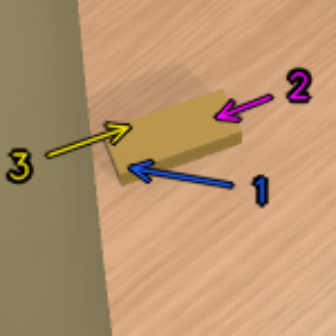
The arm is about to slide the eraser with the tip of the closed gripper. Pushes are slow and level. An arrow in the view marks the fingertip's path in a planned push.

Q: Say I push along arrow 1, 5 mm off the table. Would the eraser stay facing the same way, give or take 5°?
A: No.

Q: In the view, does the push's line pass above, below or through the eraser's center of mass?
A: Below it

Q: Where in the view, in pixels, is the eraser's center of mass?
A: [172, 137]

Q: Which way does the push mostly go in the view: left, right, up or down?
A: left

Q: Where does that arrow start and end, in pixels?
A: From [230, 185] to [132, 168]
